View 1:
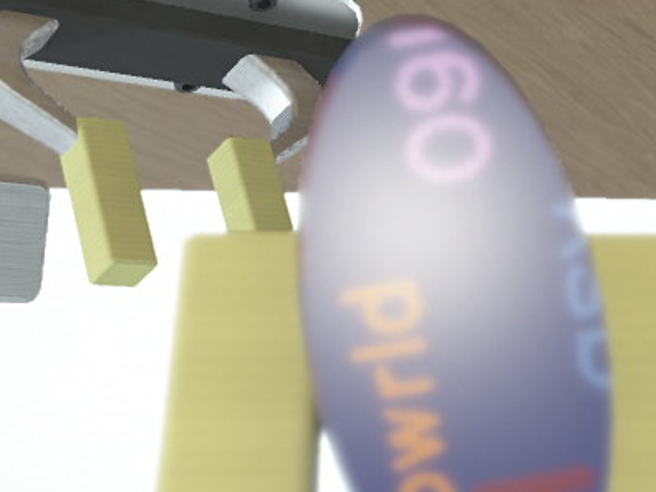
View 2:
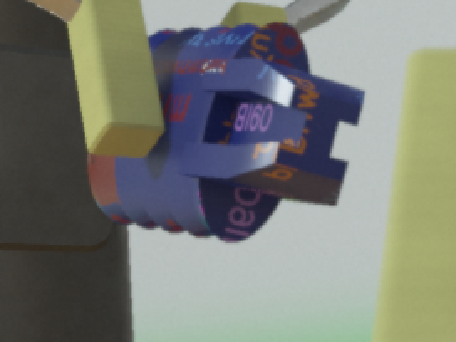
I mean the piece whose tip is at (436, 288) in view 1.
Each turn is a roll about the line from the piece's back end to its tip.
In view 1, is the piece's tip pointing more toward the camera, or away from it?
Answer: away
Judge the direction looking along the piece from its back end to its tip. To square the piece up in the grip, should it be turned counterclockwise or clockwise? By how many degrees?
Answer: 10° clockwise
